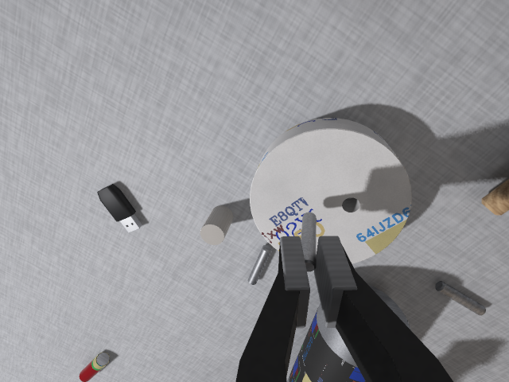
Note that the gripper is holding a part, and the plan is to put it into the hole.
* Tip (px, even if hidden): [309, 216]
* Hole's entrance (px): [350, 205]

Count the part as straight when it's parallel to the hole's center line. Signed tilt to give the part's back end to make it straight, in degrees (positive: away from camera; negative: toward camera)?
-4.7°
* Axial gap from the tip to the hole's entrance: 11.0 mm
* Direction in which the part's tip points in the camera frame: [0.18, -0.52, 0.84]
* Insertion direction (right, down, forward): [0.18, -0.45, 0.88]
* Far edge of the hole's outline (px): [351, 212]
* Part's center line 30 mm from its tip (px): [308, 255]
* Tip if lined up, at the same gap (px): [353, 215]
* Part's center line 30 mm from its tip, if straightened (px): [308, 251]
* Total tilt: 4.9 degrees
